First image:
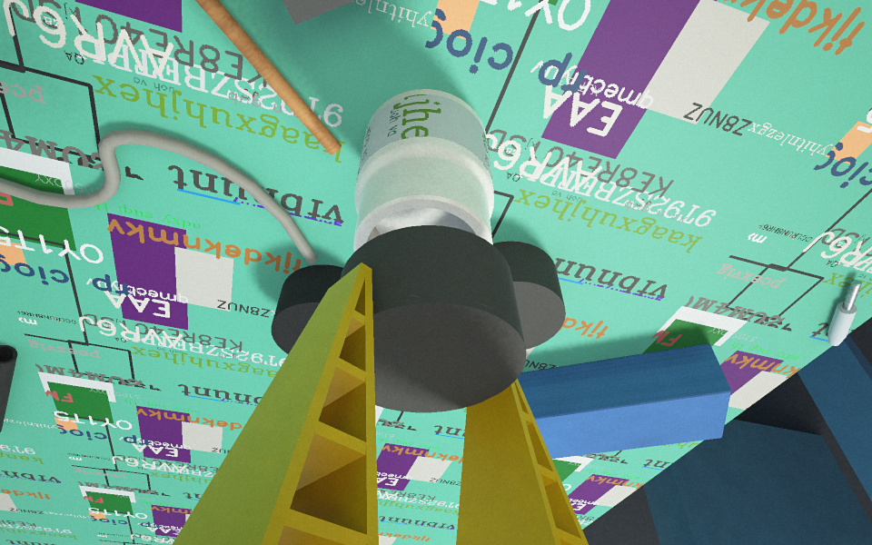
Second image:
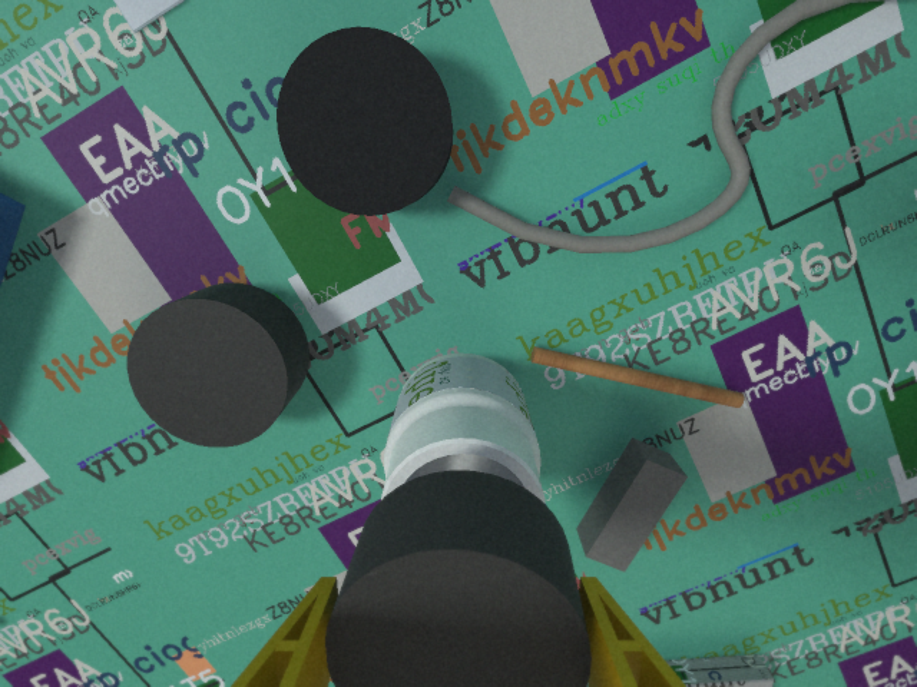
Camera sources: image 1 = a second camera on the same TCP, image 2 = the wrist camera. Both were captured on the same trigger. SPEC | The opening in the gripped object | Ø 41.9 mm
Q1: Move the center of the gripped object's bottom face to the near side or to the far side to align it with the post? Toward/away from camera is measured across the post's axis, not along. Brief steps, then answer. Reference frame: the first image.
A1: The first image: leading end at [426, 288], post at [423, 253]
The second image: leading end at [463, 562], post at [462, 514]
Let g be the gap along the axis, d the offset away from the first image's camera, and s the offset to the right in the first image
s ≈ 1.1 mm
In the first image it looks 9.4 mm out along the axis: 0.68 g + 0.74 d = 9.4
In the second image it looks 9.8 mm out along the axis: 0.58 g - 0.6 d + 0.55 s = 9.8
Solving: g = 14.9 mm, d = -1.0 mm
Answer: far side
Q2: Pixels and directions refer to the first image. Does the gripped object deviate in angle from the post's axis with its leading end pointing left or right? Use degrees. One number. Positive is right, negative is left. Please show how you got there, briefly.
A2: Leading end at [426, 288]
20 mm back along its center line: [428, 350]
If it were straight, that would be at [425, 348]
The difference has a component of 3.7 px right
At about 4.16 px/mm, that's 3.7 / 4.16 = 0.9 mm
Its tail end leans asin(0.9 / 20) = 3° that way, so its leading end points left
Answer: -3
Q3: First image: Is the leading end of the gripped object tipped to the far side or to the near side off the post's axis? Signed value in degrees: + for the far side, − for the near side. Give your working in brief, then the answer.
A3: If it were straight, the gripped object would be seen about 46° from end-on
It's seen about 49° from end-on
Its tail end leans 49 - 46 = 3° to the far side, so its leading end points to the near side
Answer: -3
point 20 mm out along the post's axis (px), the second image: [463, 574]
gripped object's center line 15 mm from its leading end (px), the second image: [459, 618]
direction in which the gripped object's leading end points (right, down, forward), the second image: [0.06, -0.30, 0.95]
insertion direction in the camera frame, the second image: [0.00, -0.30, 0.95]
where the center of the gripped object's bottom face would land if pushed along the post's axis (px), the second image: [462, 520]
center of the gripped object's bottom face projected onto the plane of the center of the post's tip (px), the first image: [427, 250]
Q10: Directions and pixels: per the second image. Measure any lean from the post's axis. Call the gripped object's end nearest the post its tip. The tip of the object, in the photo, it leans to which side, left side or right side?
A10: right
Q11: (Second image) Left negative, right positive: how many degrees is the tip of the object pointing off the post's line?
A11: 3°
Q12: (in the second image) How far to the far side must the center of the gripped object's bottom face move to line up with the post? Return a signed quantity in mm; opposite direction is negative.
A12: -1.5
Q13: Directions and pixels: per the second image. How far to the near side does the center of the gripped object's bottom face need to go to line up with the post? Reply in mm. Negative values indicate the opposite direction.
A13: 1.5
